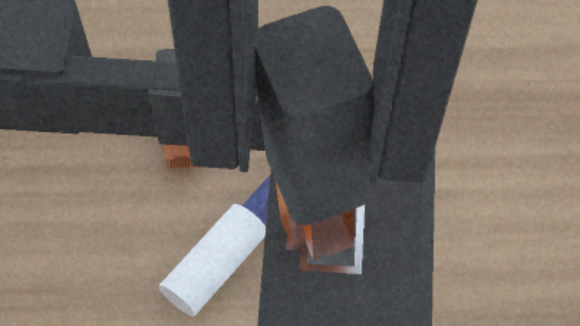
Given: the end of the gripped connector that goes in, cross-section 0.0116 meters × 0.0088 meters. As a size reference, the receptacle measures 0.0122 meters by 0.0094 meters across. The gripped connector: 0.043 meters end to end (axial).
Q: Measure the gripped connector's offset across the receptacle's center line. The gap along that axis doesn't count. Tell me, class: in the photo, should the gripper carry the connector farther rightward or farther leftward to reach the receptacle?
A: It should carry it farther rightward.
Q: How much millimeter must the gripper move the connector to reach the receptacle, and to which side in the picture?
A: 2.1 mm to the right
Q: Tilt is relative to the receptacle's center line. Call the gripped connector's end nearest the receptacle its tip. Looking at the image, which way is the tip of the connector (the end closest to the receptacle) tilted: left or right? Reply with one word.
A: right
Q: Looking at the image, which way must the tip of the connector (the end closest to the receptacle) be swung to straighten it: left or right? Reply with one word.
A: left
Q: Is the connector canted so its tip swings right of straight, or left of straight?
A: Right
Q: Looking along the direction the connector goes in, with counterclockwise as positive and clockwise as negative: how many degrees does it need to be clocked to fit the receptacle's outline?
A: -24°
